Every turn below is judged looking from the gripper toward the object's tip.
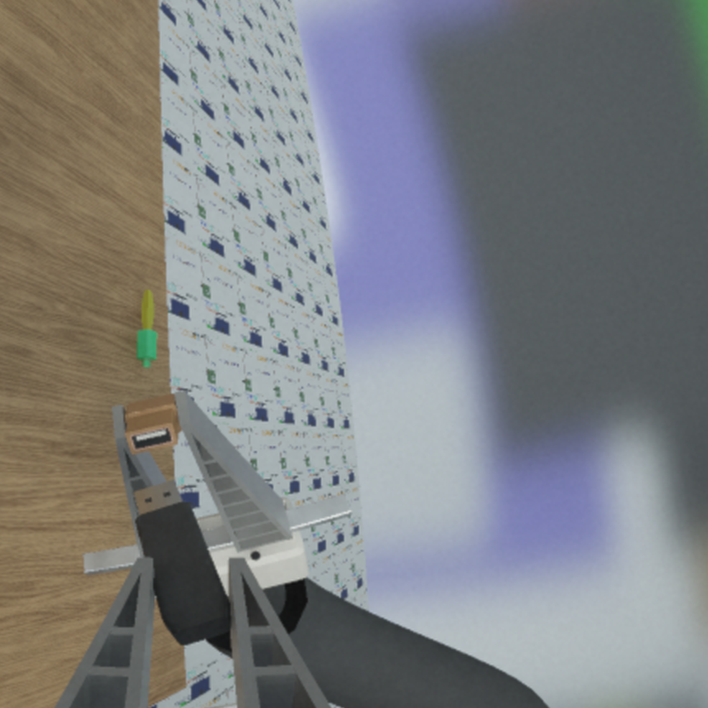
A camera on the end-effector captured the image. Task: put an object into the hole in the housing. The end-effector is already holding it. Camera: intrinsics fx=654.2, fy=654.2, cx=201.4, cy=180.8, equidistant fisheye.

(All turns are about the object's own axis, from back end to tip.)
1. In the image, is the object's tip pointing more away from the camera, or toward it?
Away
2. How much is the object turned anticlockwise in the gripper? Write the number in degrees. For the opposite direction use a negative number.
+14
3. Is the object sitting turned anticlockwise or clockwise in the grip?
Anticlockwise
